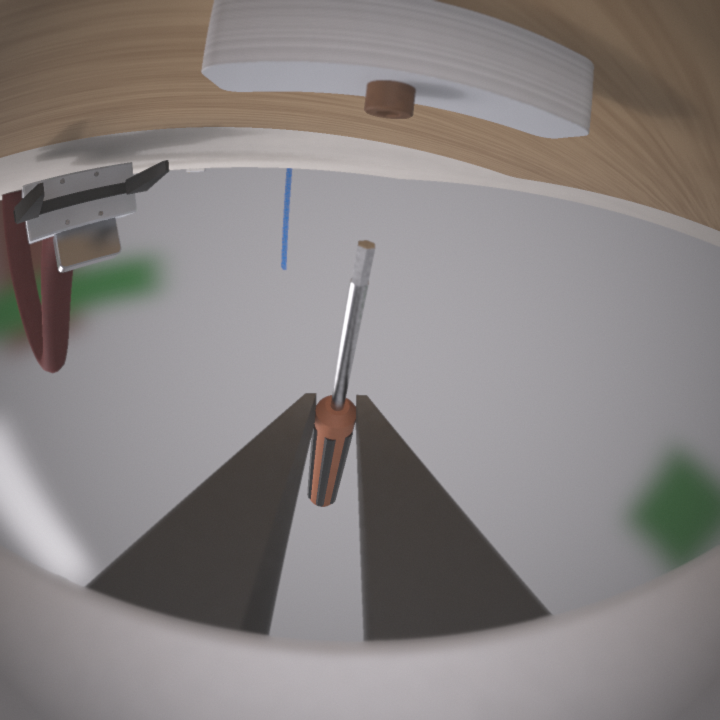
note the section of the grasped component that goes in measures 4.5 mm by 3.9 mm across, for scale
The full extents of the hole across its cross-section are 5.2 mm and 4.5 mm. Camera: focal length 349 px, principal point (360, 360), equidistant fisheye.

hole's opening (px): (388, 114)
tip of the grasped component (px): (366, 243)
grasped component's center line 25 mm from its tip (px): (350, 329)
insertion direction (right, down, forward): [0.10, -0.88, -0.47]
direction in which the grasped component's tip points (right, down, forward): [0.15, -0.70, -0.70]
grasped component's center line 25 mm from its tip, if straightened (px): (355, 345)
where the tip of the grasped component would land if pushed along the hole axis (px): (381, 113)
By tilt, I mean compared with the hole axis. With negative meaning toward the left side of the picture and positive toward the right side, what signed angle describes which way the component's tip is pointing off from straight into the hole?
+4°
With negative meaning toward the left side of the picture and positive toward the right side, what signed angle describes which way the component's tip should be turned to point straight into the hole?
-4°
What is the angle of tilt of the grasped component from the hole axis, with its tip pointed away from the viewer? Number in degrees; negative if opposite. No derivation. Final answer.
-17
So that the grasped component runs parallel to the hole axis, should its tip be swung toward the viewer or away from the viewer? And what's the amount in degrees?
17° away
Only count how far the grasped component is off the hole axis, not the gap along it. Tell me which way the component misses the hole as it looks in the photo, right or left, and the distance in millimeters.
Left, 1 millimeter
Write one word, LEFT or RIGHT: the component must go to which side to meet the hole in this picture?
RIGHT
